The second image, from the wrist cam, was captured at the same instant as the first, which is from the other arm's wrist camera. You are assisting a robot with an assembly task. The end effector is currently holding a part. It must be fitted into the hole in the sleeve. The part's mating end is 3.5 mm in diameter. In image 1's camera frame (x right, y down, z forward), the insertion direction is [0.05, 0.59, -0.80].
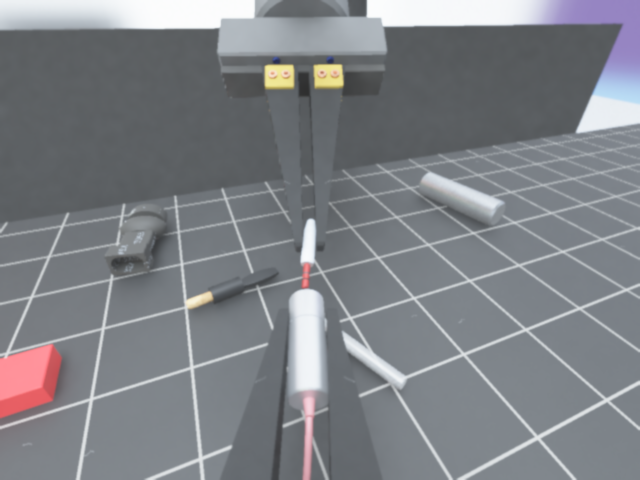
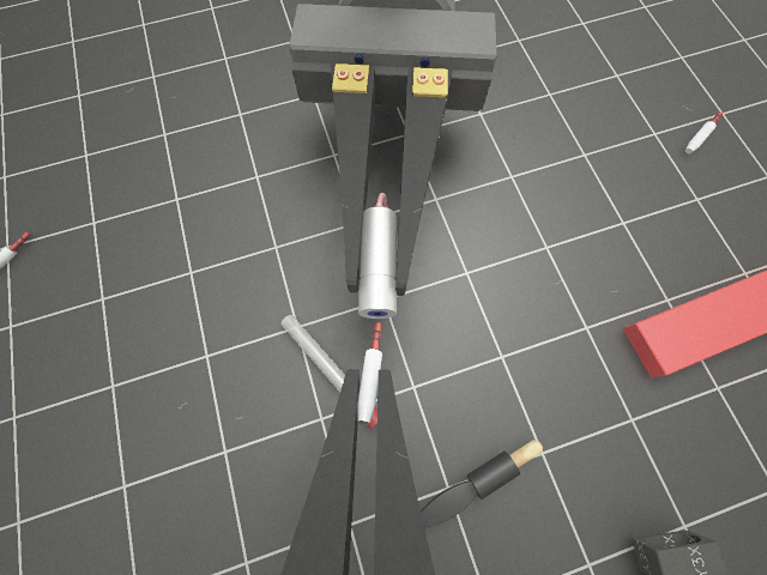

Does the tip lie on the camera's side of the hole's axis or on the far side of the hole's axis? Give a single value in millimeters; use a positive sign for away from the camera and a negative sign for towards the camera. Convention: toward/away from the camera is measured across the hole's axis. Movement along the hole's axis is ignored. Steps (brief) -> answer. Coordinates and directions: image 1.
Image 1: tip at (304, 288), hole at (306, 301)
Image 2: tip at (378, 324), hole at (377, 313)
Let g be the gap along the axis, d the offset away from image 1's camera, and s the offset to the right in image 1
s ≈ -0.5 mm
In image 1 it looks 6.4 mm out along the axis: 0.74 g - 0.67 d = 6.4
In image 2 it looks 4.4 mm out along the axis: 0.96 g + 0.28 d + 0.01 s = 4.4
Solving: g = 5.6 mm, d = -3.4 mm
Answer: -3.4
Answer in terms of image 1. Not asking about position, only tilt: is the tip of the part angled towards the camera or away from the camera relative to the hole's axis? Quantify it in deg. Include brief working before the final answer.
Tip at (304, 288)
30 mm back along its center line: (309, 239)
If it were straight, that would be at (304, 250)
The difference has a component of 13.0 px towards the camera
At about 1.4 px/mm, that's 13.0 / 1.4 = 9.3 mm
Its rear end leans asin(9.3 / 30) = 18° that way, so its tip points away from the camera
Answer: 18° away
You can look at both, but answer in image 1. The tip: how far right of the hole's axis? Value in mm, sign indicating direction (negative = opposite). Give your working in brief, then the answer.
Tip at (304, 288), hole at (306, 301)
Gap along the axis ≈ 5.6 mm
Pushed straight in, it lands at (305, 296)
Its miss has a component of 1.1 px left
Scale that way ≈ 2.05 px/mm
Offset = 1.1 / 2.05 = 0.5 mm
Answer: -0.5
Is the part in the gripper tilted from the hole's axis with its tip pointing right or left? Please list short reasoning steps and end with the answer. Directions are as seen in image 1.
Tip at (304, 288)
30 mm back along its center line: (309, 239)
If it were straight, that would be at (304, 250)
The difference has a component of 5.8 px right
At about 1.78 px/mm, that's 5.8 / 1.78 = 3.3 mm
Its rear end leans asin(3.3 / 30) = 6° that way, so its tip points left
Answer: left
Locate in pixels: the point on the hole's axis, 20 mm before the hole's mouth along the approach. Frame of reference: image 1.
(305, 273)
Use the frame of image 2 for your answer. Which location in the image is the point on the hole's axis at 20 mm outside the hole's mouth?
(376, 359)
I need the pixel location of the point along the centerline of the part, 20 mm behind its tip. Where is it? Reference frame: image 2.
(372, 366)
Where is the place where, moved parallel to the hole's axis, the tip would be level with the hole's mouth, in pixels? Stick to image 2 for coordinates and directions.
(378, 311)
